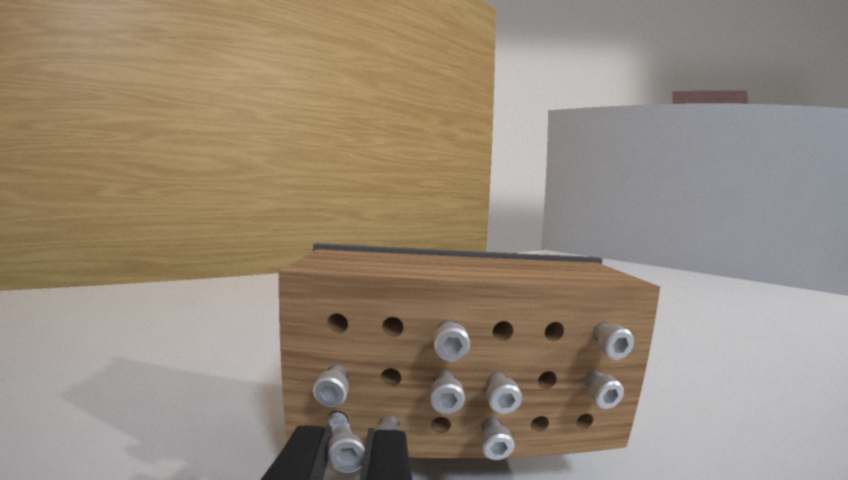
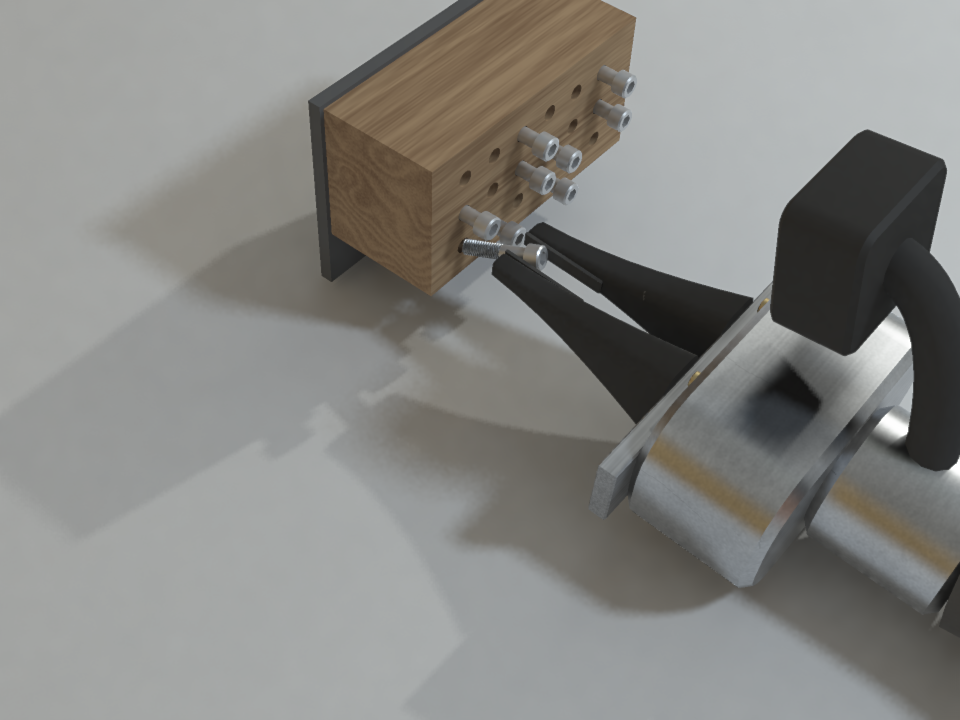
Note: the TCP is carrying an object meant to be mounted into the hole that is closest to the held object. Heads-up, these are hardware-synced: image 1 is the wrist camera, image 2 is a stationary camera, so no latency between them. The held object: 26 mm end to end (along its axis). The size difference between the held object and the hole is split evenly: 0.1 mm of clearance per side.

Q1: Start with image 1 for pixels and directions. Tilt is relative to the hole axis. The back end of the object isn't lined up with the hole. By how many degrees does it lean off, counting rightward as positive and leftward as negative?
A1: +9°

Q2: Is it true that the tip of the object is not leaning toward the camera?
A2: Yes
